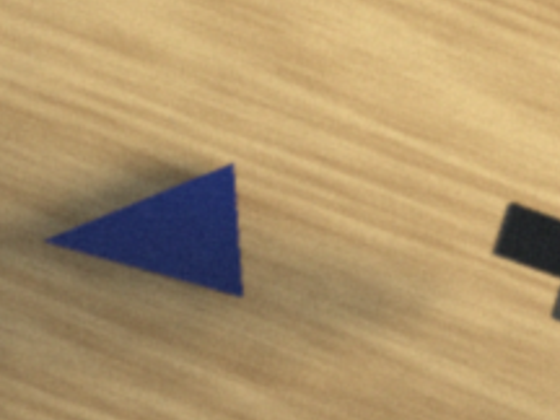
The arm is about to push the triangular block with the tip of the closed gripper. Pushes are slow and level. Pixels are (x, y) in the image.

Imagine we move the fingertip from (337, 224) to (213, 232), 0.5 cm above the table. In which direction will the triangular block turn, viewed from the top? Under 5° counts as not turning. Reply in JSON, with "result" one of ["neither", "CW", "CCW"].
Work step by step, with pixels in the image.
In the image, it goes mostly left.
The center of mass is at (173, 234).
The push's line passes through the center of mass.
Pushing left, through the center of mass, slides it with almost no turn.
Answer: {"result": "neither"}
